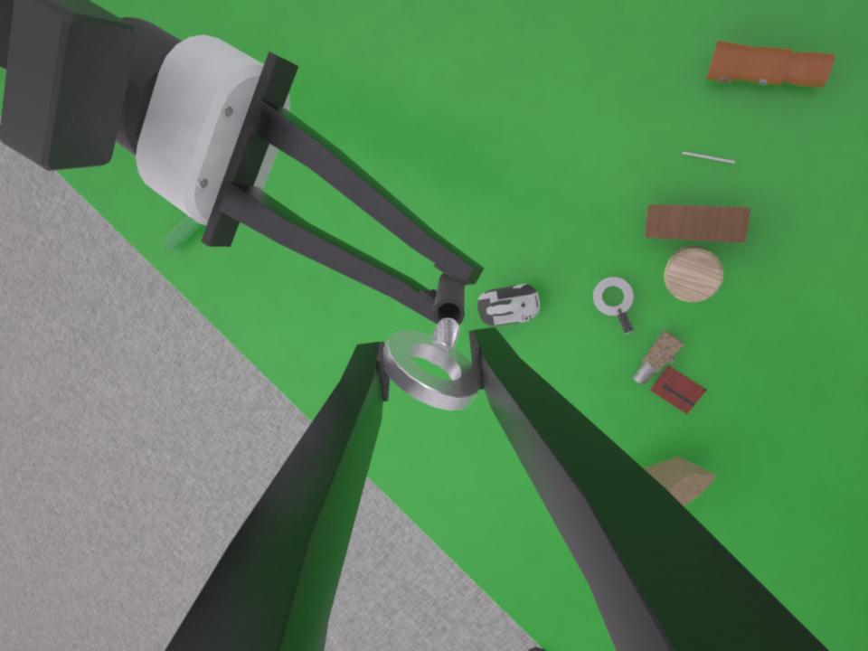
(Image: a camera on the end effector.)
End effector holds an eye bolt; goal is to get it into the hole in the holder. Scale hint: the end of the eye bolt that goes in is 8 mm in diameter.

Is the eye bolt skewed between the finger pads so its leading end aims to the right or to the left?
right

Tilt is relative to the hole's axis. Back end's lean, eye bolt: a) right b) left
b

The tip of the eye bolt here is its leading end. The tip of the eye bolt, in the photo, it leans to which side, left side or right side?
right

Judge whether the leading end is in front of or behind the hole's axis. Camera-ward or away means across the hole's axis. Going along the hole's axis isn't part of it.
behind

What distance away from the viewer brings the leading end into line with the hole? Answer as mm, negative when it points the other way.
-2

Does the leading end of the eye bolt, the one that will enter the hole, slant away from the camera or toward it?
toward

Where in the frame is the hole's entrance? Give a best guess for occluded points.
(448, 314)

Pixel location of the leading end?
(448, 328)

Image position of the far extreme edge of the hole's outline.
(447, 325)

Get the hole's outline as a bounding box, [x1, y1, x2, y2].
[437, 302, 460, 325]

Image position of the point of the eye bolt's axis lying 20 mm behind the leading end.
(438, 353)

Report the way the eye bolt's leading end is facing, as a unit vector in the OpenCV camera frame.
[0.17, -0.37, 0.91]

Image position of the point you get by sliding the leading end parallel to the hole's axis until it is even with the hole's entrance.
(449, 318)
